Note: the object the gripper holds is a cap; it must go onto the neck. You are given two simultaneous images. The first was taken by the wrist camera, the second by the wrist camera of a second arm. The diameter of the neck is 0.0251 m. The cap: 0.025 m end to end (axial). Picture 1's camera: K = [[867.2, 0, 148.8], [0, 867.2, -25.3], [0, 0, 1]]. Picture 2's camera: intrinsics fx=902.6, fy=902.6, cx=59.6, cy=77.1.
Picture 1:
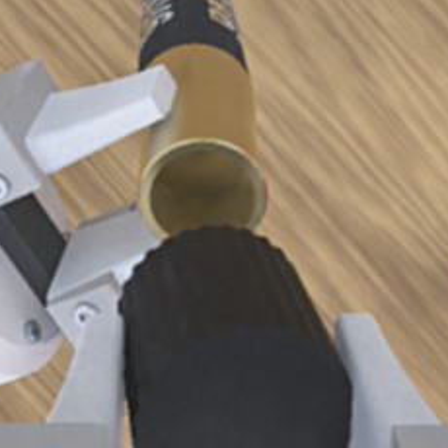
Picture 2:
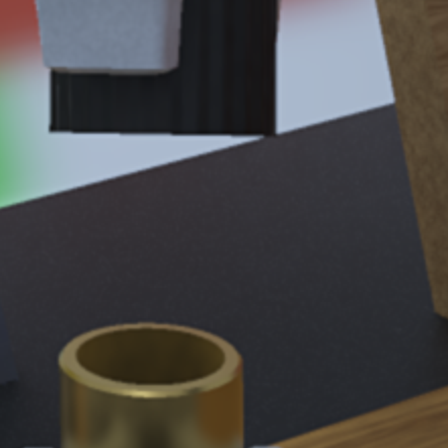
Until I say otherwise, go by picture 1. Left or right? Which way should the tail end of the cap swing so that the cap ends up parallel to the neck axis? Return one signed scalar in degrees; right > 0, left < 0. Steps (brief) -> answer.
Leading end at (210, 310)
20 mm back along its center line: (237, 399)
If it were straight, that would be at (217, 404)
The difference has a component of 20.4 px right
At about 7.37 px/mm, that's 20.4 / 7.37 = 2.8 mm
Its tail end leans asin(2.8 / 20) = 8° that way, so its leading end points left
Answer: -8

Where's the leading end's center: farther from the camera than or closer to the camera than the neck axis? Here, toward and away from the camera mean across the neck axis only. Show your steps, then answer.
Picture 1: leading end at (210, 310), neck at (202, 198)
Picture 2: leading end at (161, 134), neck at (149, 354)
Let g be the gap along the axis, d the offset away from picture 1's camera, and s the offset to the right in picture 1
s ≈ -0.2 mm
In picture 1 it looks 17.1 mm out along the axis: 0.5 g + 0.87 d = 17.1
In picture 2 it looks 28.2 mm out along the axis: 0.93 g - 0.13 d + 0.34 s = 28.2
Solving: g = 30.7 mm, d = 2.0 mm
Answer: Farther

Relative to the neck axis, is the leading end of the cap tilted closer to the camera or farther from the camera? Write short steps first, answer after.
If it were straight, the cap would be seen about 37° from end-on
It's seen about 36° from end-on
Its tail end leans 37 - 36 = 1° closer to the camera, so its leading end points farther from the camera
Answer: Farther

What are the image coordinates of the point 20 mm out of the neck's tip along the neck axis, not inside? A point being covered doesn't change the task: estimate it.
(207, 259)

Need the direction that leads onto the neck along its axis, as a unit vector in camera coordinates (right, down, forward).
[0.02, -0.27, 0.96]

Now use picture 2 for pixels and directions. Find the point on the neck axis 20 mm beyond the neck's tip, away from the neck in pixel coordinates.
(148, 211)

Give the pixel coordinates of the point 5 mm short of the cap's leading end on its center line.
(161, 97)

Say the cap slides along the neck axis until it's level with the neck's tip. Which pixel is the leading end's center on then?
(163, 357)

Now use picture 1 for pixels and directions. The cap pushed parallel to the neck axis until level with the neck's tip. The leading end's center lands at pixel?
(202, 208)
